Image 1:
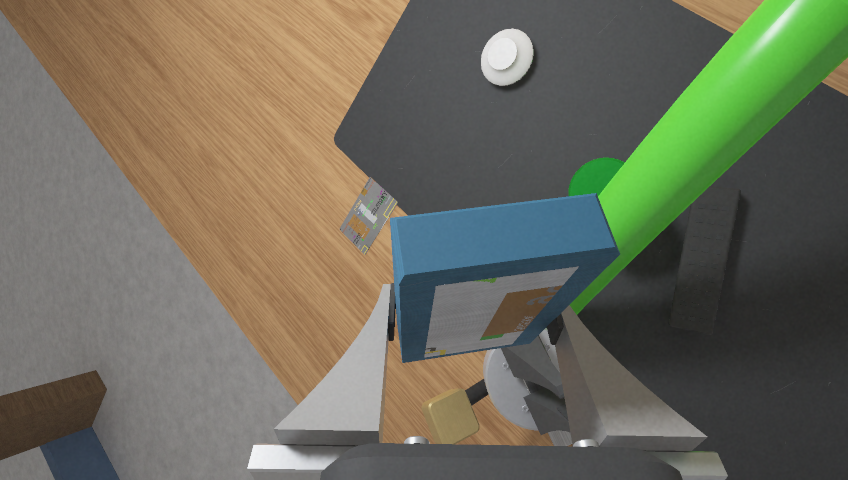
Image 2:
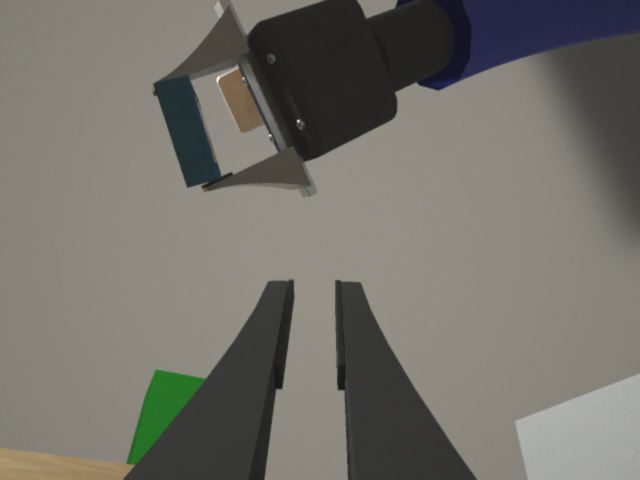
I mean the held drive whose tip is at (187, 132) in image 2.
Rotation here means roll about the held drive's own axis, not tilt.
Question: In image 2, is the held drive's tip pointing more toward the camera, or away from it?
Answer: Toward
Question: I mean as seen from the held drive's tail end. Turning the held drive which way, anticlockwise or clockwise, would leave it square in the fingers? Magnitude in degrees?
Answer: Clockwise, 10°
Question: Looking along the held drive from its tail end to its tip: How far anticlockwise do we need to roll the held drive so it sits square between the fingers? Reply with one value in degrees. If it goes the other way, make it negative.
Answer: -10
